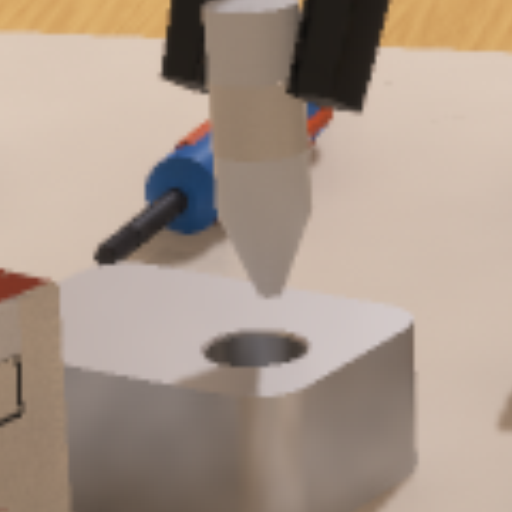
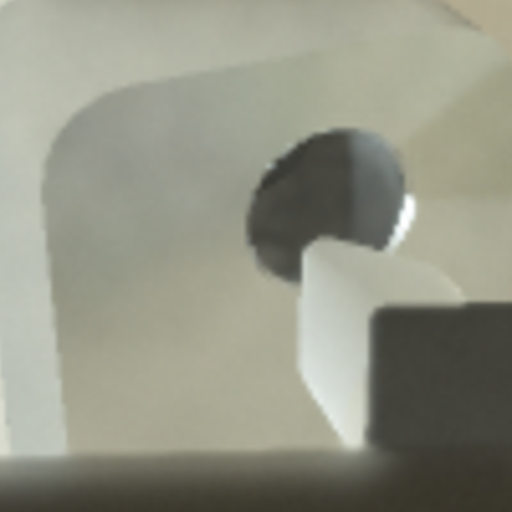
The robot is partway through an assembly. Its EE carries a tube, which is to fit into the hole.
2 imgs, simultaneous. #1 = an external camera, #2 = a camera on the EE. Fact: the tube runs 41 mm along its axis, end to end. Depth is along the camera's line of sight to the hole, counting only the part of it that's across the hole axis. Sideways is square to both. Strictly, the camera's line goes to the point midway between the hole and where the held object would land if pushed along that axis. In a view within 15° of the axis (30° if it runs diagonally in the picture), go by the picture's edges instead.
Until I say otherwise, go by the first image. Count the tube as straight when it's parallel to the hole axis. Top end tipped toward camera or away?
away
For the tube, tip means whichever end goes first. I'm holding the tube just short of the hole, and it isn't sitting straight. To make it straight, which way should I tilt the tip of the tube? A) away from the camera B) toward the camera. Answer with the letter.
A
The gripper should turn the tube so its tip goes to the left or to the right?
So the tip goes to the left.
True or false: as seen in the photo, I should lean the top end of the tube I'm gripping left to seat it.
False
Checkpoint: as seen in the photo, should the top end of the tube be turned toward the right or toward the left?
right
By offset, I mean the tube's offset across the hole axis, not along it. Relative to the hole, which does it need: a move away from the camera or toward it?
toward
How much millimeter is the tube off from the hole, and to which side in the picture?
2.4 mm to the right
